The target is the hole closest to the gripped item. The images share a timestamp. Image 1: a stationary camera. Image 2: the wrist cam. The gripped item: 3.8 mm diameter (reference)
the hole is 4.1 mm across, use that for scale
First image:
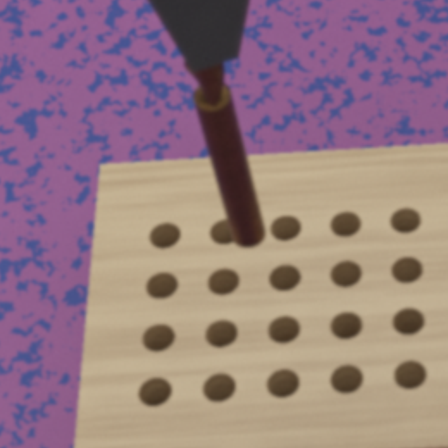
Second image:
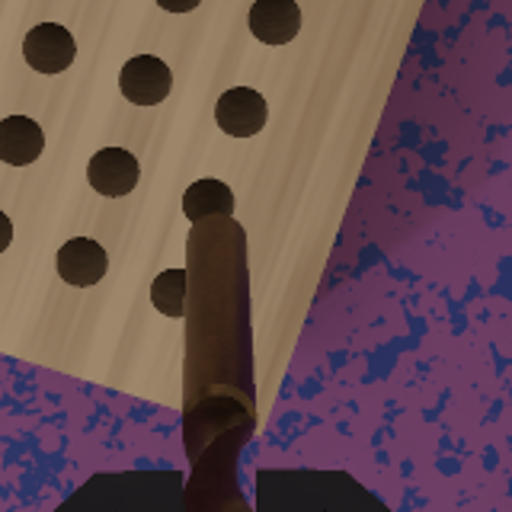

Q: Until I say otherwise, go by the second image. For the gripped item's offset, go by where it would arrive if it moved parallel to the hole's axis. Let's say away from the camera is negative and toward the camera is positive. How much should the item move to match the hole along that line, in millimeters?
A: -0.9 mm

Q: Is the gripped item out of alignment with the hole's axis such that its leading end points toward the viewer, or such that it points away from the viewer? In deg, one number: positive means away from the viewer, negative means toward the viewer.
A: 0
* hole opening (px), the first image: (283, 383)
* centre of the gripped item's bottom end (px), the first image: (249, 236)
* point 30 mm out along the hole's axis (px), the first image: (245, 242)
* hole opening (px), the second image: (241, 112)
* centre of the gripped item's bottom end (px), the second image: (216, 240)
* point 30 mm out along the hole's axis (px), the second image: (250, 264)
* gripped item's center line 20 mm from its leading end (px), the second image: (218, 383)
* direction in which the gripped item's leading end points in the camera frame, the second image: [0.01, -0.17, 0.99]
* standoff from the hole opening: 28.1 mm
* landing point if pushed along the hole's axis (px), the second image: (214, 101)
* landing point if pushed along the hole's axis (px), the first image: (284, 367)
